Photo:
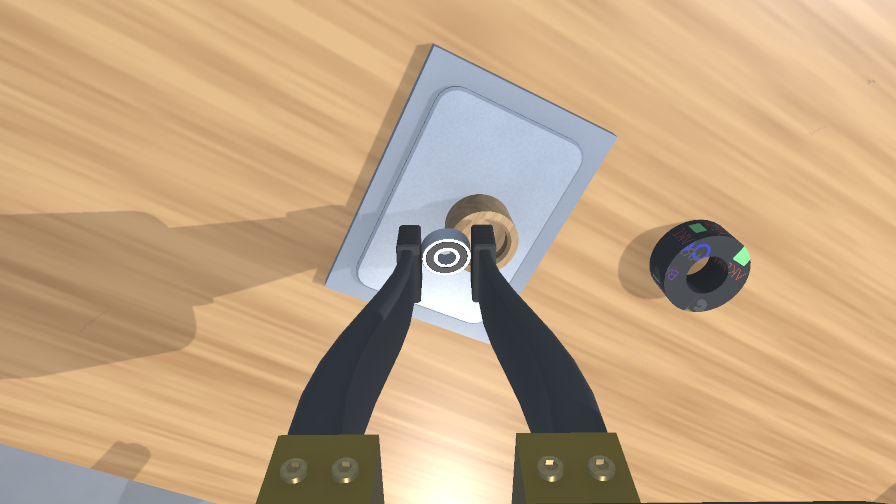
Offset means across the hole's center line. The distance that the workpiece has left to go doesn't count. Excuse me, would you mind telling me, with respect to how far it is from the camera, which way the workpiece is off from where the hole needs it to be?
Too near the camera
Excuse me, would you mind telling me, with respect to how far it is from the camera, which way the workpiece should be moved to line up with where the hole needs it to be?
Farther from the camera
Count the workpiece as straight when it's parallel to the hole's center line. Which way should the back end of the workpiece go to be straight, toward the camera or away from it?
Toward the camera, by 12°.
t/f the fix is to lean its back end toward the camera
true
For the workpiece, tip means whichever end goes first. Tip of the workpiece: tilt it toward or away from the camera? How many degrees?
Away, 12°
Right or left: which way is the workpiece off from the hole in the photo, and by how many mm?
Left, 12.6 mm
